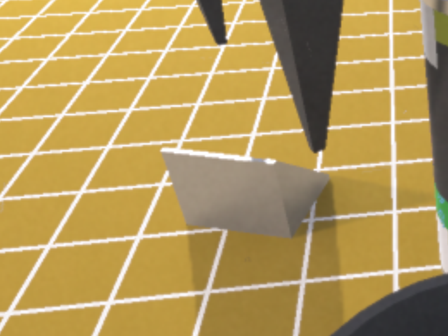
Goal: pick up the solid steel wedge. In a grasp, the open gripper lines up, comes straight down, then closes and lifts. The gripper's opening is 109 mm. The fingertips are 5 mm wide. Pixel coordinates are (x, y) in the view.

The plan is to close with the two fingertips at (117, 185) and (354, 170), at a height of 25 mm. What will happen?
It's held firmly, and lifts cleanly.
